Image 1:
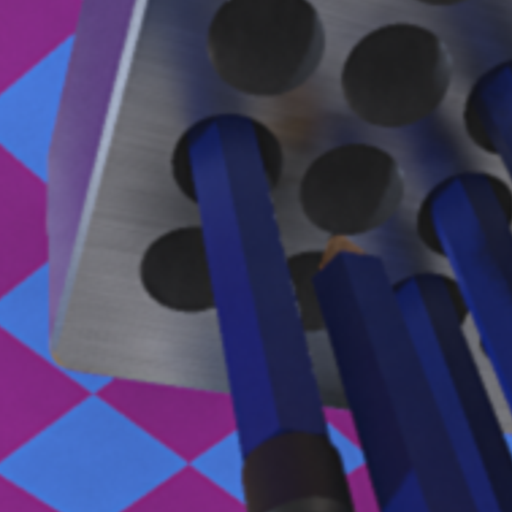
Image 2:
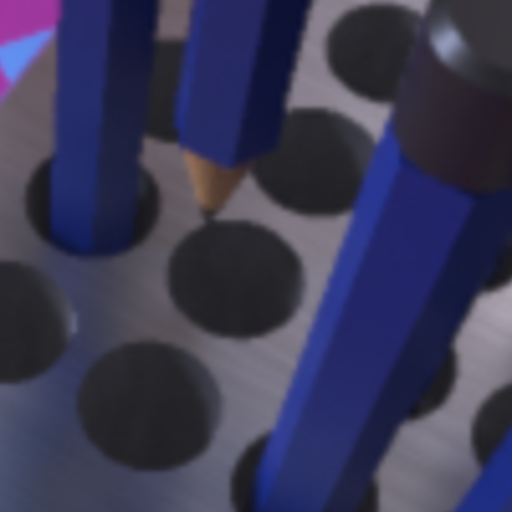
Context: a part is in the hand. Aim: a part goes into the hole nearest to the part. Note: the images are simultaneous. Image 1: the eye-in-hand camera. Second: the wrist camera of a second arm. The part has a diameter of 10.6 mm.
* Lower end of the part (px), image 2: (207, 218)
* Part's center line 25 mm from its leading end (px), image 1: (367, 332)
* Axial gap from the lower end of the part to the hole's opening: 10.1 mm
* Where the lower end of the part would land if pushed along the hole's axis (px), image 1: (322, 193)
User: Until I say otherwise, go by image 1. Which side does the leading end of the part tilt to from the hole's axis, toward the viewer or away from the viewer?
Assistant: Away
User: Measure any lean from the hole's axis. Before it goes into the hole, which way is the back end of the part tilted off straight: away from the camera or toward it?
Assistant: The back end is tilted 5° toward the camera.
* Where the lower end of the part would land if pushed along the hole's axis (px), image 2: (196, 270)
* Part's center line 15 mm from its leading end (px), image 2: (228, 115)
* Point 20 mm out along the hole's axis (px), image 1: (379, 272)
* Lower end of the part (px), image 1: (334, 233)
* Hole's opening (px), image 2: (236, 278)
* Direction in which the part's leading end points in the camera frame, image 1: [-0.22, -0.58, 0.78]
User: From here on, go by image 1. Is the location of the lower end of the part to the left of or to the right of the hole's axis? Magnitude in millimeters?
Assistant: 4.2 mm left
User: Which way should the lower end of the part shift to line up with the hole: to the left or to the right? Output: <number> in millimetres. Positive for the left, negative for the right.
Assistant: -4.2
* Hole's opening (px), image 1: (352, 190)
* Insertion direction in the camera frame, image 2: [-0.02, 0.41, 0.91]
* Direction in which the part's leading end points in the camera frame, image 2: [-0.03, 0.50, 0.87]
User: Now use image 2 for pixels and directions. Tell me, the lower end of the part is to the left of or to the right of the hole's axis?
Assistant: Left
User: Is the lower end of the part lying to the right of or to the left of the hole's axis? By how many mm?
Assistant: 4.3 mm left
